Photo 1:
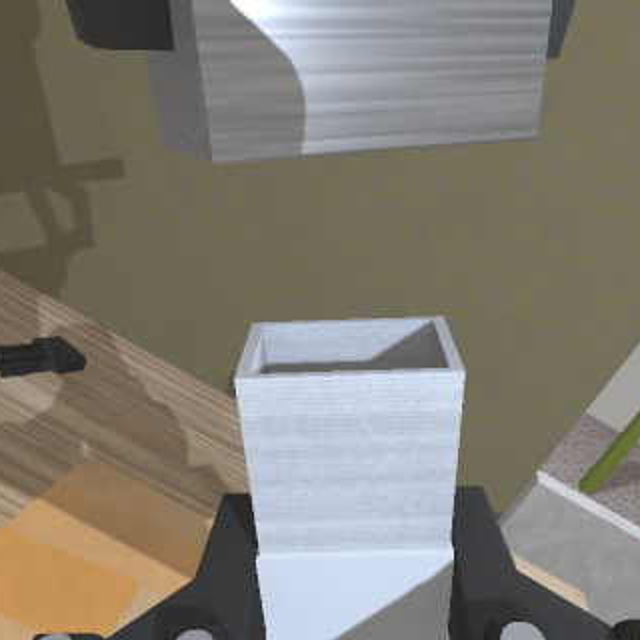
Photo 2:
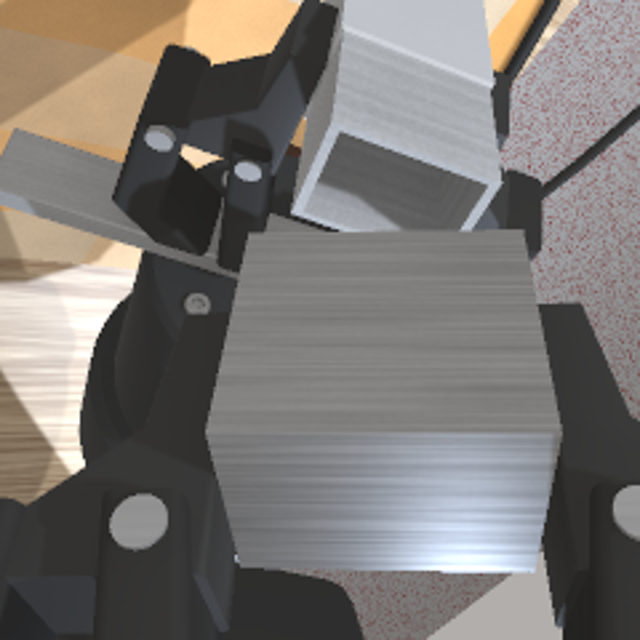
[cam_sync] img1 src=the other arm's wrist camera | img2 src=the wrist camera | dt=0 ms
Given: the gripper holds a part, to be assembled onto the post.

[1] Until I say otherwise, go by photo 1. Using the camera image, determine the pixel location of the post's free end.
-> (348, 344)
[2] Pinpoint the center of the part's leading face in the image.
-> (336, 146)
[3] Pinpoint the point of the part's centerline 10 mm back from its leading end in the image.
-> (331, 11)
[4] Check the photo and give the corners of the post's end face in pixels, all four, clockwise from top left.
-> (252, 322), (443, 316), (465, 371), (234, 378)
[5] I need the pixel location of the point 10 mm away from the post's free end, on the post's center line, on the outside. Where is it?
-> (345, 251)
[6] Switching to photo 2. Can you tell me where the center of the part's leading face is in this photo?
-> (386, 303)
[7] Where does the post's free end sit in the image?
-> (393, 199)
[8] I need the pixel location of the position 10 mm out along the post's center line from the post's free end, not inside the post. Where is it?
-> (392, 249)
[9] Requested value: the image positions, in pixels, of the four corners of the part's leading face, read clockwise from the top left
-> (249, 231), (522, 227), (506, 367), (271, 368)
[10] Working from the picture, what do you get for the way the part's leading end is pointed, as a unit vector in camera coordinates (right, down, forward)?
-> [0.04, -0.67, 0.75]
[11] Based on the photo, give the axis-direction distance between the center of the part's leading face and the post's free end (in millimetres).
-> 19.5 mm
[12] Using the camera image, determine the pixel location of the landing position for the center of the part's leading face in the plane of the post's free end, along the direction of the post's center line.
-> (389, 197)
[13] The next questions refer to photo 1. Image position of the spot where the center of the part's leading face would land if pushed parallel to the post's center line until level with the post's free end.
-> (343, 344)
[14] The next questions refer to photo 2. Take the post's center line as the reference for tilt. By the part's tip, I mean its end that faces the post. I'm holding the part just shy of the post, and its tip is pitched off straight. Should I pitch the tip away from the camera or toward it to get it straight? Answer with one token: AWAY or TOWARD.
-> TOWARD
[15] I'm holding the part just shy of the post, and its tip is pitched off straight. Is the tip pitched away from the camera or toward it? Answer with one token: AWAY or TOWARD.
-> AWAY
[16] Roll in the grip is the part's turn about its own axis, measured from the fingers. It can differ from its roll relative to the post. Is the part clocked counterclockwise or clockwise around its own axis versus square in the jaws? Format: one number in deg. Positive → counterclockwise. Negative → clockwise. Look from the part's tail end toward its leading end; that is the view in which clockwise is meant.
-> 0
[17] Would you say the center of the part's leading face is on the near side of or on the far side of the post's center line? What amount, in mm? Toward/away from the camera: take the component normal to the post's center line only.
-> Near side, 0.2 mm
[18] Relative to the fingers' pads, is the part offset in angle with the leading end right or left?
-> Right
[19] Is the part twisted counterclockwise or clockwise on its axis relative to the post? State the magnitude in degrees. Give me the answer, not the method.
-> Counterclockwise, 24 degrees
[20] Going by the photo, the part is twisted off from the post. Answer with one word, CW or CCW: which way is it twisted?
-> CCW
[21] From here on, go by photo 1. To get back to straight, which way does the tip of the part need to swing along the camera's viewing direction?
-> Away from the camera
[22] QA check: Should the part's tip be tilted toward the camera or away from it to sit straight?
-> The tip should be tilted 3° away from the camera.
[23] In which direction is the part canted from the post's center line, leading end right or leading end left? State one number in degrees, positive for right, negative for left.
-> 0
